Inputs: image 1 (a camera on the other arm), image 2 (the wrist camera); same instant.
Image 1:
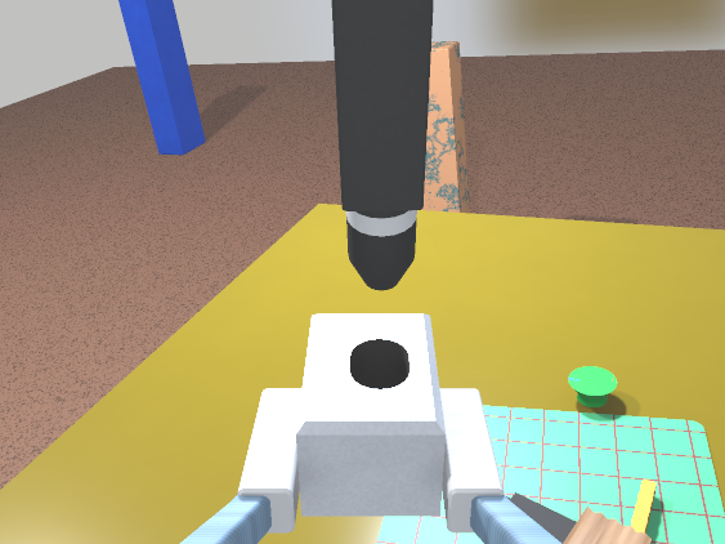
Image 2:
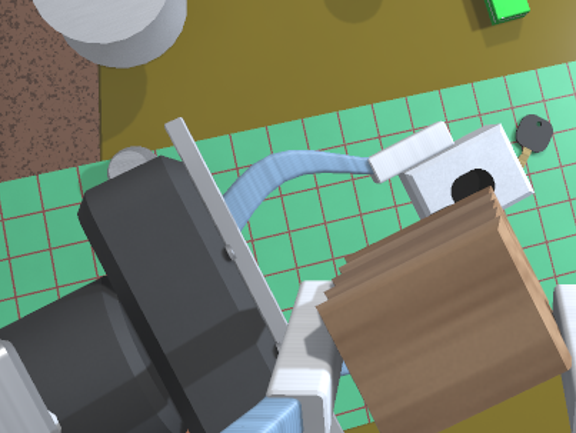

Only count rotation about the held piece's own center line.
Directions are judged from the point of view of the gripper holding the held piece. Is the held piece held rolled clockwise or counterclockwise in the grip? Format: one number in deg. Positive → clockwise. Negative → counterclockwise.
-27.1
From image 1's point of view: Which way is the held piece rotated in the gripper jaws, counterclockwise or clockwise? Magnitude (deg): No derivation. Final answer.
27.1 degrees counterclockwise
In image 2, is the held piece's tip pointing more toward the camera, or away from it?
Away
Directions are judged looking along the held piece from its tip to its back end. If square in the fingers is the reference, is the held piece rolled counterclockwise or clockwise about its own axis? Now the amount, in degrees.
27.1 degrees clockwise
